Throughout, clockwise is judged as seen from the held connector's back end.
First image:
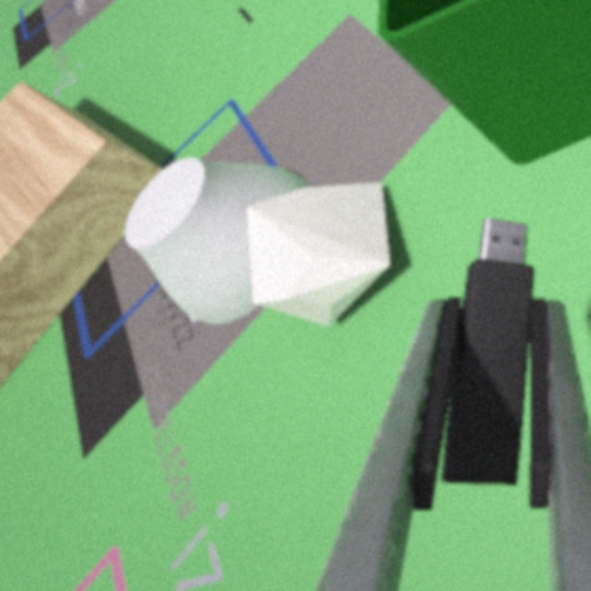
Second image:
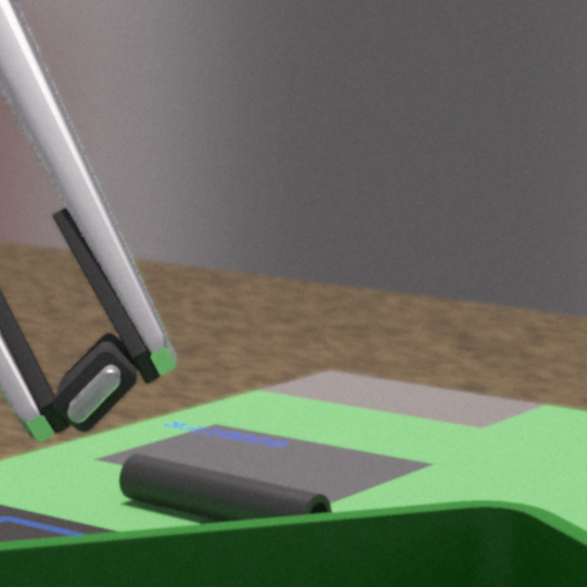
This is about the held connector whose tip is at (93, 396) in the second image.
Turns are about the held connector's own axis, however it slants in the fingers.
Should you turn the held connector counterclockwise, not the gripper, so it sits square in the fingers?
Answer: Yes
